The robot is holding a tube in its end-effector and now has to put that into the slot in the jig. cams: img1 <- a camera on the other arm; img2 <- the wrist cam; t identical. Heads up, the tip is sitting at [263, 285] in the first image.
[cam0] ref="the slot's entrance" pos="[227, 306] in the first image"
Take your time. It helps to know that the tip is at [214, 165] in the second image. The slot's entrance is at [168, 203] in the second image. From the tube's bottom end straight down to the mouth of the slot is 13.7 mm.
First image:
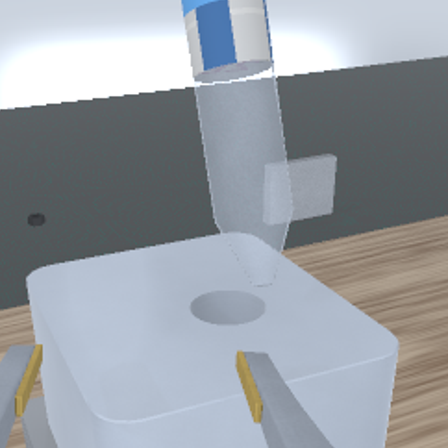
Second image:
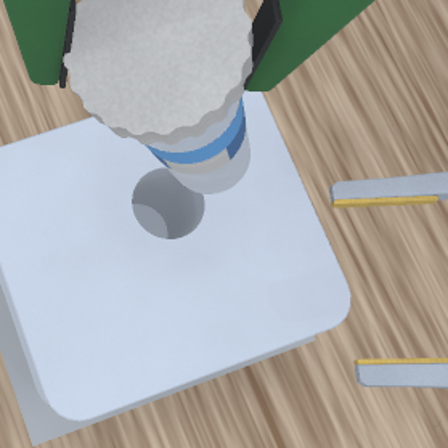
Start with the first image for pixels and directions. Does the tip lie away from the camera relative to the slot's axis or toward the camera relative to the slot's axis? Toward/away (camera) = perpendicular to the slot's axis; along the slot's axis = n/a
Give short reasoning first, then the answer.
The first image: tip at [263, 285], slot at [227, 306]
The second image: tip at [214, 165], slot at [168, 203]
Let g be the gap along the axis, d the offset away from the first image's camera, and s the offset to the right in the first image
s ≈ 11.6 mm
In the first image it looks 6.7 mm out along the axis: 0.89 g + 0.46 d - 0.01 s = 6.7
In the second image it looks 2.1 mm across the axis (down is positive): -0.79 d - 0.61 s = 2.1
Solving: g = 13.7 mm, d = -11.6 mm
Answer: Toward
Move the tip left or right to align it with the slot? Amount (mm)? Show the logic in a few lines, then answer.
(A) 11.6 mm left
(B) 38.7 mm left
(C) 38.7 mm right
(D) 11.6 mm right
Tip at [263, 285], slot at [227, 306]
Gap along the axis ≈ 13.7 mm
Pushed straight in, it lands at [262, 323]
Its miss has a component of 34.9 px right
Scale that way ≈ 3.02 px/mm
Offset = 34.9 / 3.02 = 11.6 mm
Answer: A
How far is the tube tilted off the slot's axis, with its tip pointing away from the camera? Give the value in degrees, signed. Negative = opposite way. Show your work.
If it were straight, the tube would be seen about 64° from end-on
It's seen about 84° from end-on
Its back end leans 84 - 64 = 20° away from the camera, so its tip points toward the camera
Answer: -20
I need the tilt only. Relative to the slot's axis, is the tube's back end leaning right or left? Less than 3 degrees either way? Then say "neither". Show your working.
Tip at [263, 285]
50 mm back along its center line: [240, 123]
If it were straight, that would be at [268, 123]
The difference has a component of 27.4 px left
At about 3.45 px/mm, that's 27.4 / 3.45 = 7.9 mm
Its back end leans asin(7.9 / 50) = 9° that way, so its tip points right
Answer: Left
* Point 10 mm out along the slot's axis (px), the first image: [227, 280]
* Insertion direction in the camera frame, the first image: [0.04, 0.87, 0.49]
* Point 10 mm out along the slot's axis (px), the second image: [175, 196]
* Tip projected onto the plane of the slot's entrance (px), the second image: [203, 176]
